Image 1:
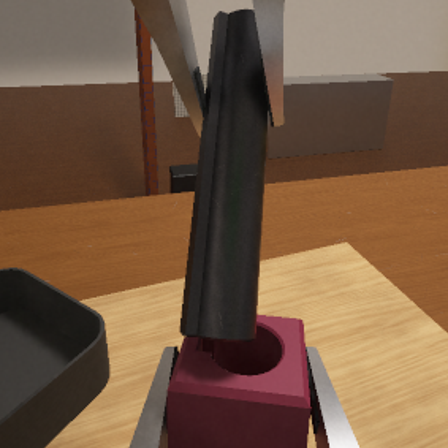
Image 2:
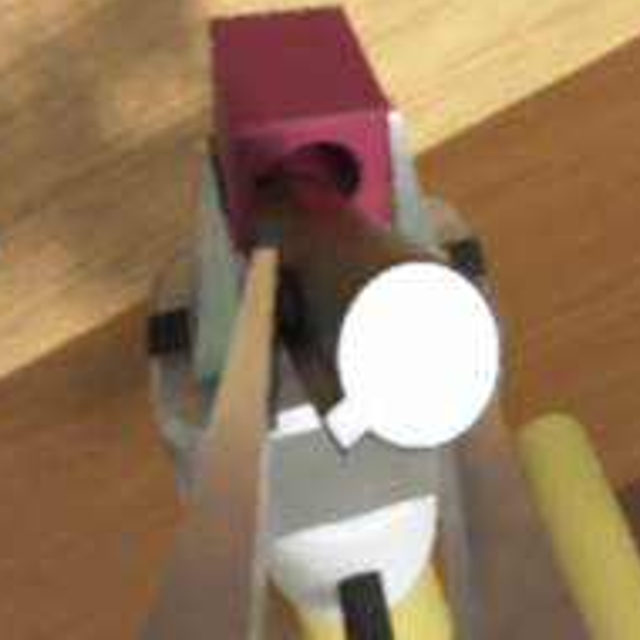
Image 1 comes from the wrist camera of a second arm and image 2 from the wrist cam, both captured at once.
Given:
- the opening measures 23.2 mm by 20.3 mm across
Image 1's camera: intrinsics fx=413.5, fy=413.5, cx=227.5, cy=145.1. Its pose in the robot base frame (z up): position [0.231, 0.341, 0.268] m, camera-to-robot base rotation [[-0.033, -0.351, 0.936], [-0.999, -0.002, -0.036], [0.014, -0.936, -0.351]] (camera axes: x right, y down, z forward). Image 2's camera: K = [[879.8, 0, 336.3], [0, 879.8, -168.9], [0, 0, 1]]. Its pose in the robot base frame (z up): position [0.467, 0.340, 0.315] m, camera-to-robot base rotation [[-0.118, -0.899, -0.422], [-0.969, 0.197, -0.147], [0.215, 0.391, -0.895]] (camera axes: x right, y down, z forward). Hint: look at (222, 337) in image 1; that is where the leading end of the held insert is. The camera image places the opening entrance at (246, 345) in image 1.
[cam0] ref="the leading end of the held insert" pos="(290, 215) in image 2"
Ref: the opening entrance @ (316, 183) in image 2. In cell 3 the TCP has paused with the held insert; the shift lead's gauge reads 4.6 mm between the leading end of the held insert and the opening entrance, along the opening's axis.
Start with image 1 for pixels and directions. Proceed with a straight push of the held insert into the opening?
Not yet. Swing the held insert's tail end 33° nearer to the camera, pivoting on its leading end. Roll it 31° clockwise, as seen from its tail end. Move the held insert 7 mm to the right and 3 mm further from the camera. Then slide it straight in.
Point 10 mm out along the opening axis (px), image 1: (247, 314)
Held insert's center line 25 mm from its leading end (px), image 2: (308, 235)
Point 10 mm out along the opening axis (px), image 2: (325, 215)
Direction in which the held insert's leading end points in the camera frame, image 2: [-0.18, 0.27, 0.95]
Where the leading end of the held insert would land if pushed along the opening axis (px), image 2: (287, 201)
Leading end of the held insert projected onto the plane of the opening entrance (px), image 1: (222, 351)
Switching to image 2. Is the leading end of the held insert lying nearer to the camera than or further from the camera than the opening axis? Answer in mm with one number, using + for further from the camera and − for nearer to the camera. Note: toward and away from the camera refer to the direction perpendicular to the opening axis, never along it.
2
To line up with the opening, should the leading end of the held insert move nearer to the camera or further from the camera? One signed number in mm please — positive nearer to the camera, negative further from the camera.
2
